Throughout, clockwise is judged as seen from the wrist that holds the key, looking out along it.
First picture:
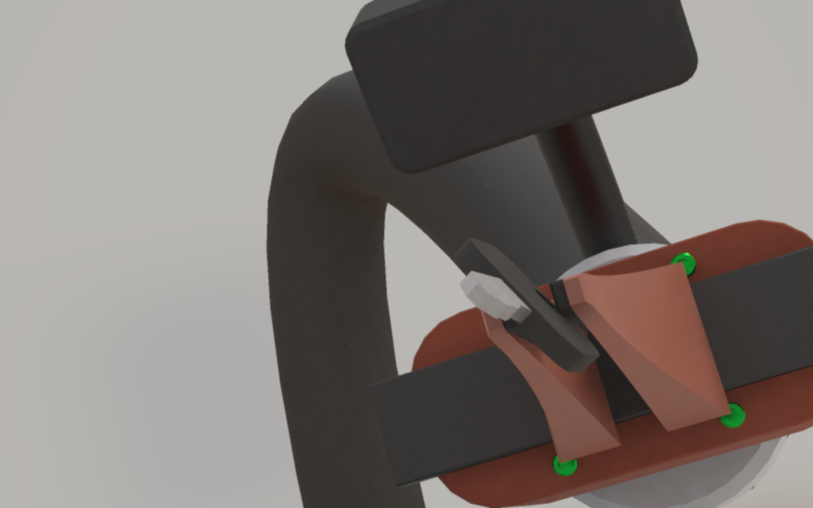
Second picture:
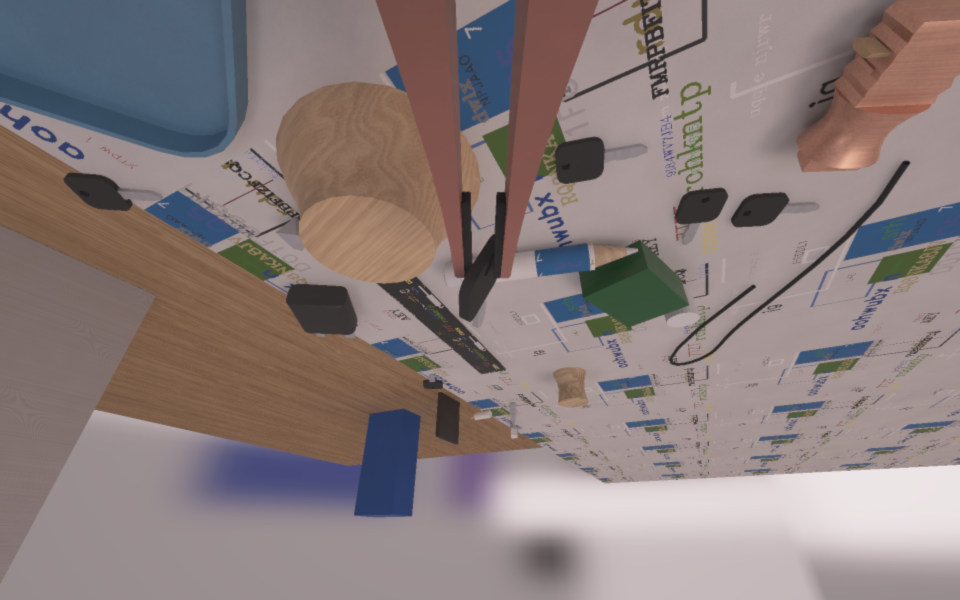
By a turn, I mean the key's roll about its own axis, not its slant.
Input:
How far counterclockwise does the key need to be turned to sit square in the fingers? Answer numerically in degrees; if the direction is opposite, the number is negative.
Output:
27

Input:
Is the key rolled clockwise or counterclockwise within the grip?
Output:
clockwise
